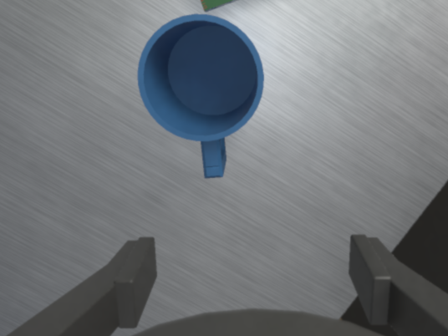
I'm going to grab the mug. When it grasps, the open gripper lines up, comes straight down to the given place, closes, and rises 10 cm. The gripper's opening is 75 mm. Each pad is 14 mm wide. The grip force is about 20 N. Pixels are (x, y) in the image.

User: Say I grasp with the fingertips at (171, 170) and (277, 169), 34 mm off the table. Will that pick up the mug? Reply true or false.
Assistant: true
